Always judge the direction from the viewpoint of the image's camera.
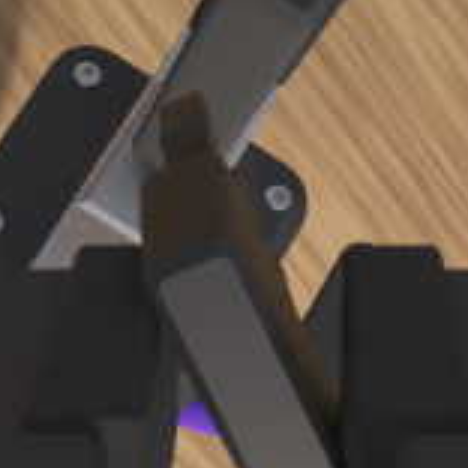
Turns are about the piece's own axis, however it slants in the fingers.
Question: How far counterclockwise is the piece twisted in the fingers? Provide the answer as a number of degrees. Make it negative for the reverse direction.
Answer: 23
